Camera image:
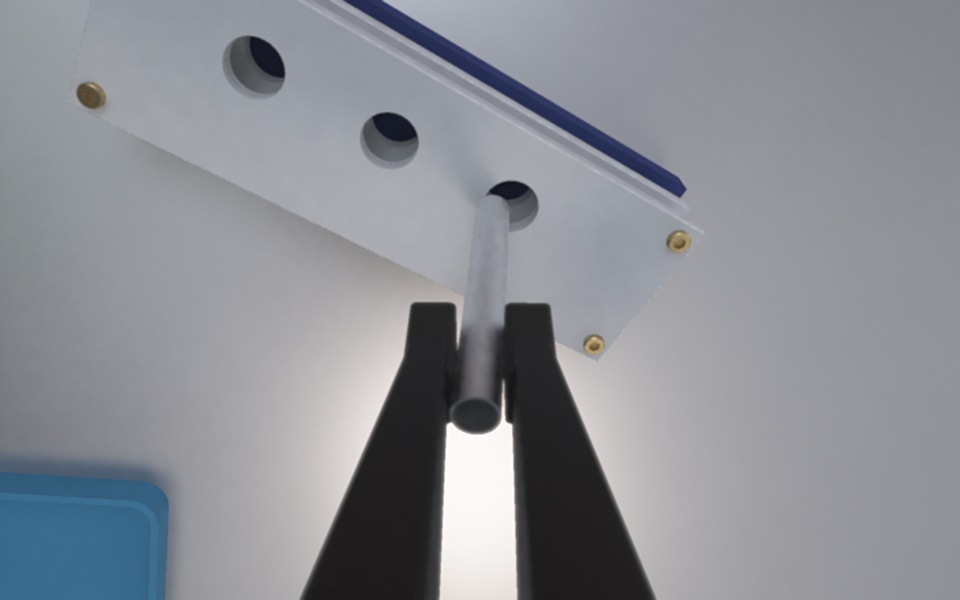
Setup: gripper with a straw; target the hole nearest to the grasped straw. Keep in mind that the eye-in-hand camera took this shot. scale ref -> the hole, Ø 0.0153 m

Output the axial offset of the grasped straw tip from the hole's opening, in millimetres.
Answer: 3 mm
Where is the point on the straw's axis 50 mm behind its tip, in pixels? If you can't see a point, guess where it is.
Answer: [483, 319]
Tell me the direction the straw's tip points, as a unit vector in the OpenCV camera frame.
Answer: [0.06, -0.56, 0.83]
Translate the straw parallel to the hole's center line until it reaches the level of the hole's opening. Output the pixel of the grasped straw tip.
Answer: [492, 205]
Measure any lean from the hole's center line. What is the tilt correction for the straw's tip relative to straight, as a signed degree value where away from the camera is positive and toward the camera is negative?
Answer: +2°
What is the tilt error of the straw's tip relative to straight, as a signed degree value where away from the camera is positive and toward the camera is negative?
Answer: -2°
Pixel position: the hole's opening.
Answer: [510, 206]
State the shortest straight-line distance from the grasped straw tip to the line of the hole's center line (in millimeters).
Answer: 5 mm
